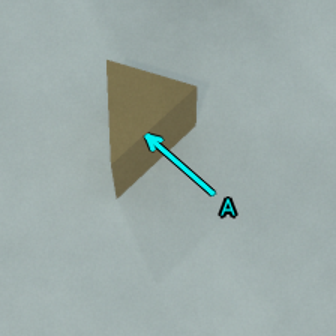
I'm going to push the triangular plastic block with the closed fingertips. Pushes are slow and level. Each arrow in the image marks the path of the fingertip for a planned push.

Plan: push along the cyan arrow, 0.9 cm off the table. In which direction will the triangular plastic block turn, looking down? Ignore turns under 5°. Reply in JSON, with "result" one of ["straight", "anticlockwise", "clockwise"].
{"result": "straight"}
